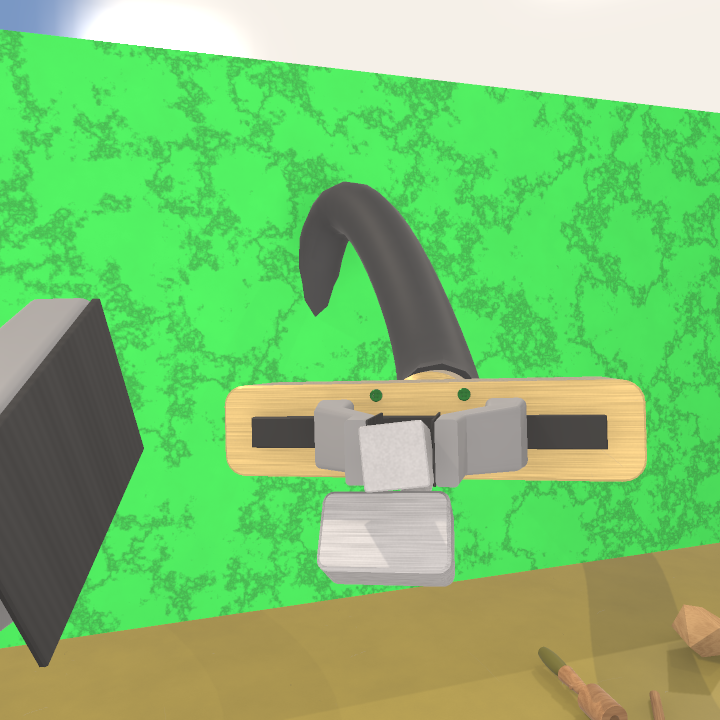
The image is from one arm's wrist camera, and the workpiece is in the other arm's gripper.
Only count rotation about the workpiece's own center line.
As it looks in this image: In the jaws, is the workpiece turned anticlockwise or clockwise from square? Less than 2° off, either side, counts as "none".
Anticlockwise
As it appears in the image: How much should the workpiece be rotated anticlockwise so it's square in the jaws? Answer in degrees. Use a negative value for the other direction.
-6
